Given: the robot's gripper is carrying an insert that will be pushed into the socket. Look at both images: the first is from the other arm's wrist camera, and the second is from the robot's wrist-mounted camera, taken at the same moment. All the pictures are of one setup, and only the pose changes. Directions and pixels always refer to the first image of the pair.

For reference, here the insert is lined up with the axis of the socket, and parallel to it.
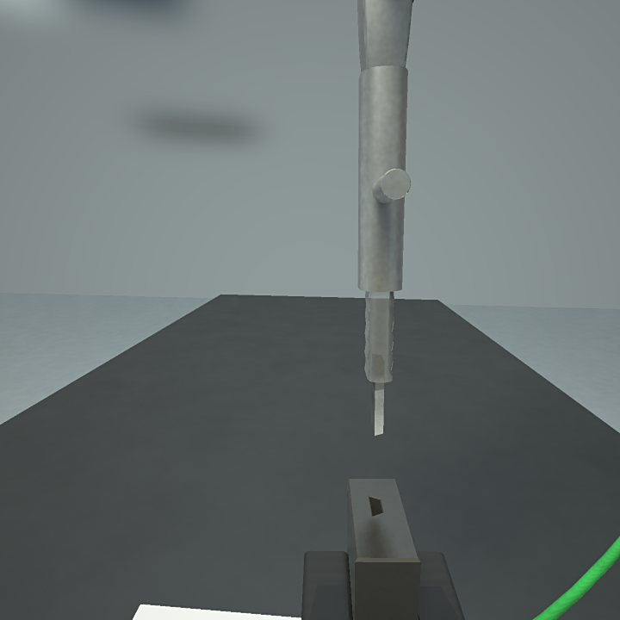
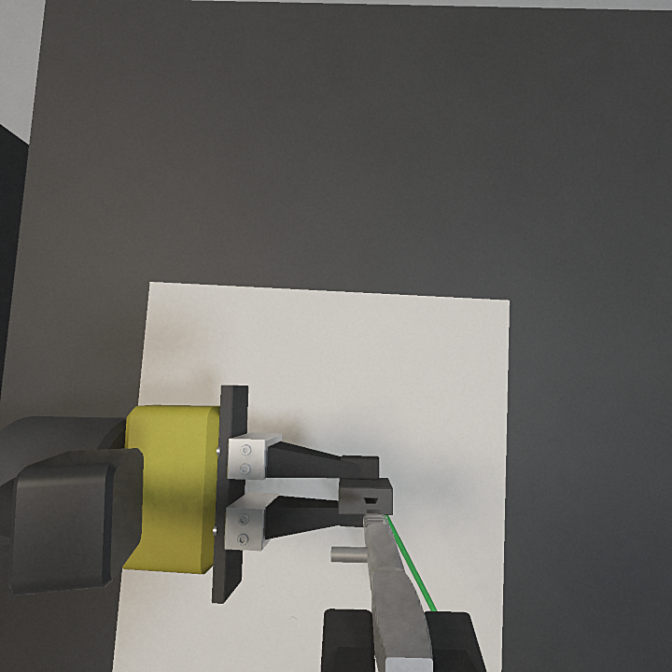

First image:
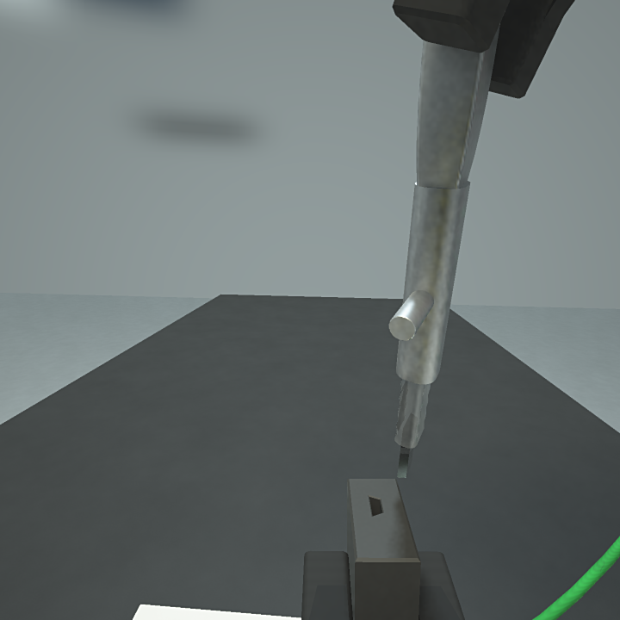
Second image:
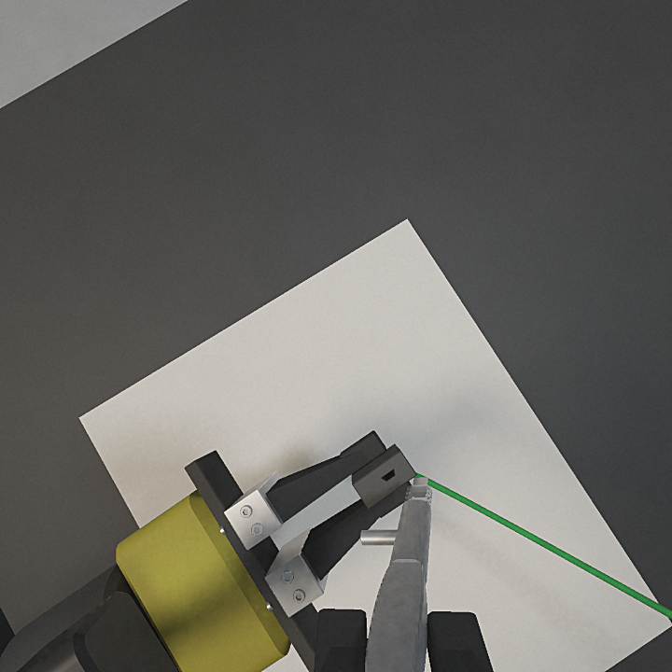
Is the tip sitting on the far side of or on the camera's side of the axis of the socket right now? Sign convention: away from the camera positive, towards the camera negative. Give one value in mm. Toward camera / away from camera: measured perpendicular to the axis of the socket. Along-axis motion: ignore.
10

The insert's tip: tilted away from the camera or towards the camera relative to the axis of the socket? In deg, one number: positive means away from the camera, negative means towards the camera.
15

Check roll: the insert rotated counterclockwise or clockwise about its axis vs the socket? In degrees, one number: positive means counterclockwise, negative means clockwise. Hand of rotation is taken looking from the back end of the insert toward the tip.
-28

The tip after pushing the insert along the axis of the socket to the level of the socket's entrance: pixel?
[404, 477]

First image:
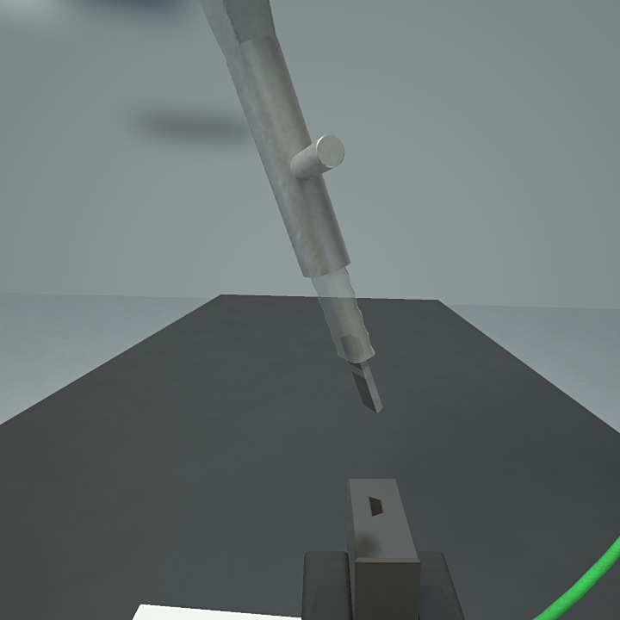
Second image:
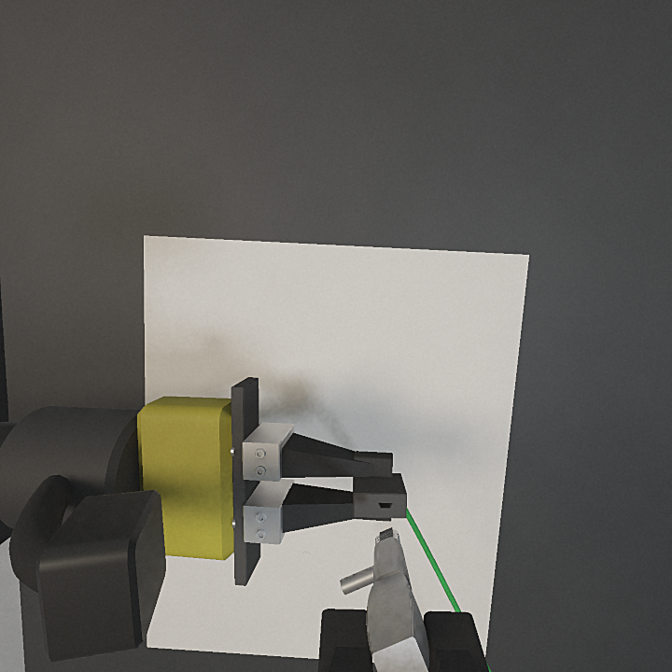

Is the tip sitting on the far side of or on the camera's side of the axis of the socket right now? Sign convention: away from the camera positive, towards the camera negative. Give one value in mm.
-1

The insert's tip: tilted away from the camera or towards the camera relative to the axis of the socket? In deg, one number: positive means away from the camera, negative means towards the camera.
6

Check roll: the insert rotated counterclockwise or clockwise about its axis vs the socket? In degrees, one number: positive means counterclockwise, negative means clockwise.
24

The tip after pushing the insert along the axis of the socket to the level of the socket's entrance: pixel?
[372, 510]
